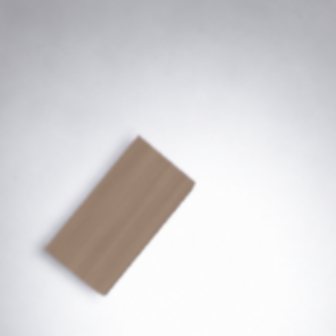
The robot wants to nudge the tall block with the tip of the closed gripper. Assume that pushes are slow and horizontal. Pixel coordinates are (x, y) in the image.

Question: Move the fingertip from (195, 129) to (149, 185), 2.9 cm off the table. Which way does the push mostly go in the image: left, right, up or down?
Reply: down

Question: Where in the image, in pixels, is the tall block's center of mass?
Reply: (122, 218)

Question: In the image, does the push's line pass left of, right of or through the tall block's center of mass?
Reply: Through it

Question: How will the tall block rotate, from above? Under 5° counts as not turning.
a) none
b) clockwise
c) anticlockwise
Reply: a
